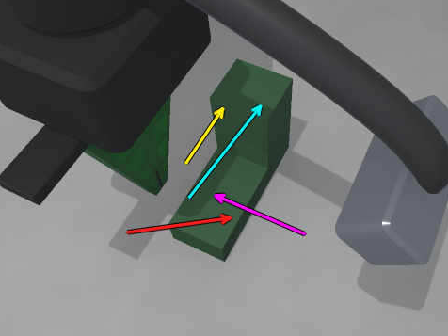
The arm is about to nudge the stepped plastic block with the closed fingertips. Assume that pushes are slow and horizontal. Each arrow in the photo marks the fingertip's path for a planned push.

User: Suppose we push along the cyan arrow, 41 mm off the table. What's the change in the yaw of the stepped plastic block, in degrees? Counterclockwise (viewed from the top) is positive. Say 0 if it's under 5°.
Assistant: 0
